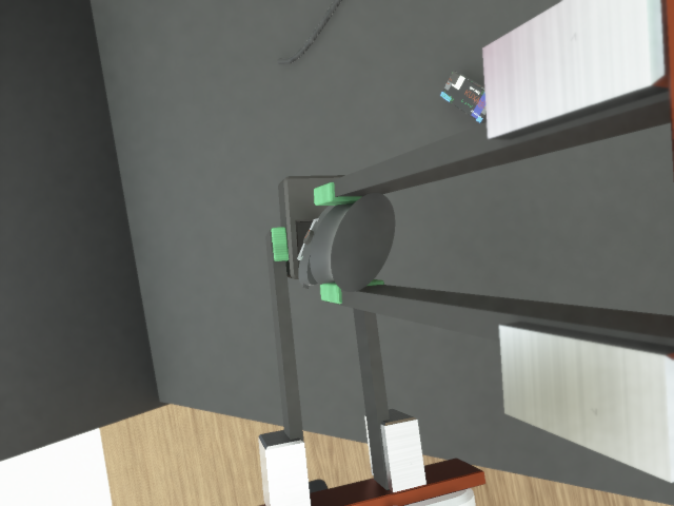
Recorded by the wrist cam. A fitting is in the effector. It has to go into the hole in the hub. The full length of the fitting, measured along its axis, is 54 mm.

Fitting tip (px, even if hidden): [316, 244]
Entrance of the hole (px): [313, 244]
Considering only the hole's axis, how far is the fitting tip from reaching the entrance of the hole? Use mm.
Unclear when looking along the axis: about 0 to 19 mm. A side view would settle it.
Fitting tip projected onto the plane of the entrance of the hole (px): [311, 244]
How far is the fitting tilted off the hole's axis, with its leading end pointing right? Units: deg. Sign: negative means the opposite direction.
-2
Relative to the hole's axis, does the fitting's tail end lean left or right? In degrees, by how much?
Right, 2°
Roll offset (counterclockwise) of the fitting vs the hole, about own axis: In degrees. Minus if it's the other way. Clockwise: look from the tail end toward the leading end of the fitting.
-28
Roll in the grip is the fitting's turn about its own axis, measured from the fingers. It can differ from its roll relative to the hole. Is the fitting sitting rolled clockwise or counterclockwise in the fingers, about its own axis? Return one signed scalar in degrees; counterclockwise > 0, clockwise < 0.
-28
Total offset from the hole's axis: 0.9 mm
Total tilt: 2°
